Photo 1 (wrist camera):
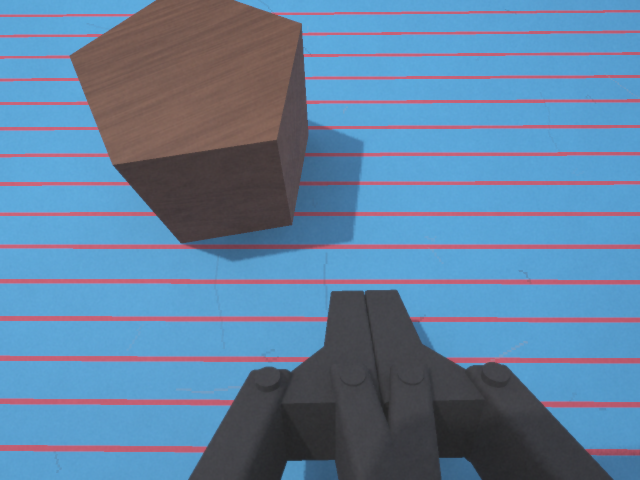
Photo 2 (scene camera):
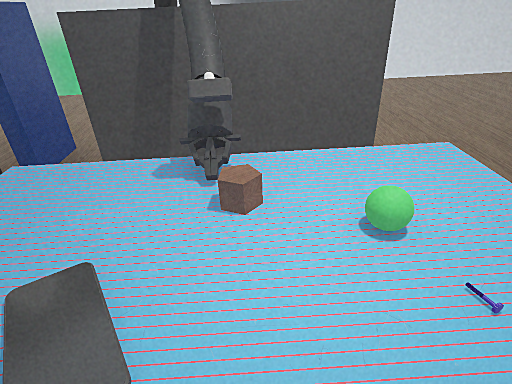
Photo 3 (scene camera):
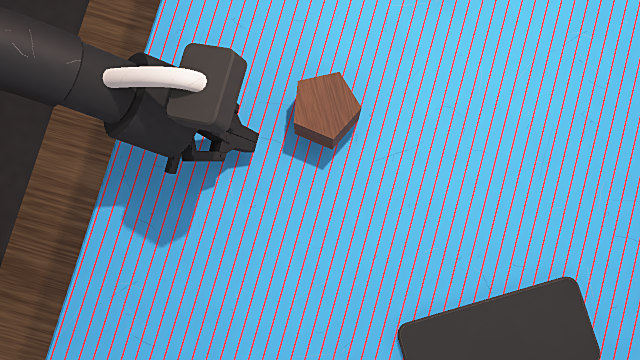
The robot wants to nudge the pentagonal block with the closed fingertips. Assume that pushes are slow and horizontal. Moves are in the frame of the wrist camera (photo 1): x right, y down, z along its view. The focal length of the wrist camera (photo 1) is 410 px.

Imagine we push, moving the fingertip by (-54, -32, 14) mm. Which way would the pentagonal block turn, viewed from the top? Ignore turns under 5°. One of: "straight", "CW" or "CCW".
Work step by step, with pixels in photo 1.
The push goes from (363, 317) to (169, 196).
In photo 1, it goes mostly left.
The center of mass is at (213, 127). Projected to the push's height, it's at (220, 145).
The push's line passes below the center of mass.
Pushing left, below the center of mass, turns it clockwise.
Answer: CW
